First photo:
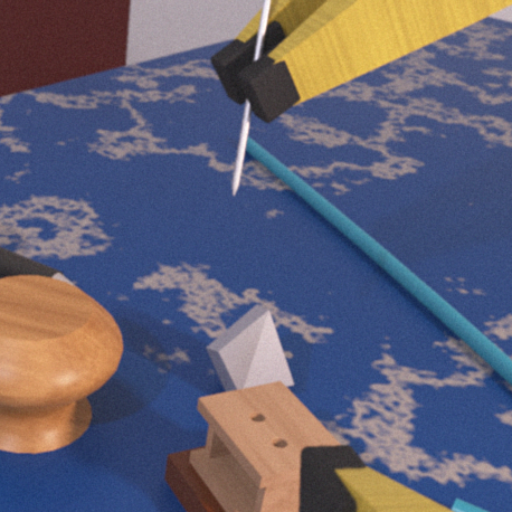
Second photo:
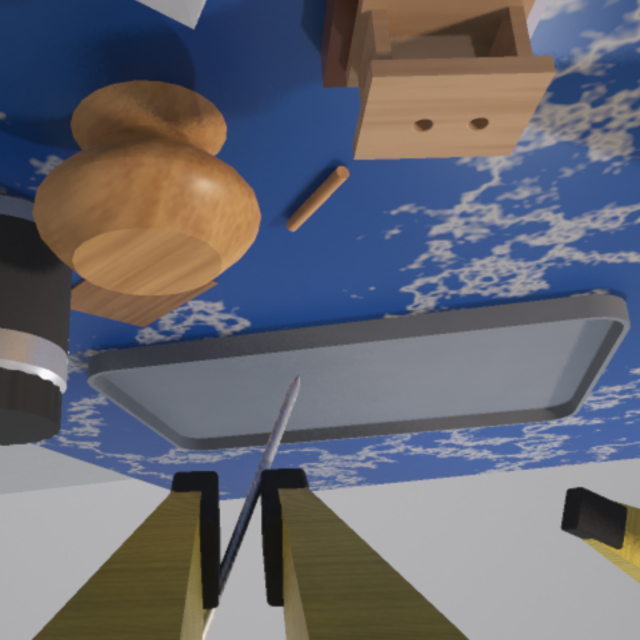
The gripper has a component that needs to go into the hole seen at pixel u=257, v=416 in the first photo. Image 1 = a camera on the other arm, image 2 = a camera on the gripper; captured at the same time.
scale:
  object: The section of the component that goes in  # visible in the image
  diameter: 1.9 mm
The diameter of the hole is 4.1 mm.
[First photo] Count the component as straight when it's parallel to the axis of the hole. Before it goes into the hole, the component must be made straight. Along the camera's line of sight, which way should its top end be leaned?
Toward the camera
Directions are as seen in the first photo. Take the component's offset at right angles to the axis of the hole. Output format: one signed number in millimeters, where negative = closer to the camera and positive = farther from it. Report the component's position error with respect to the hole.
24
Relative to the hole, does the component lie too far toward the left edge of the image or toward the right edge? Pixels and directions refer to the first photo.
It lies too far toward the left edge.
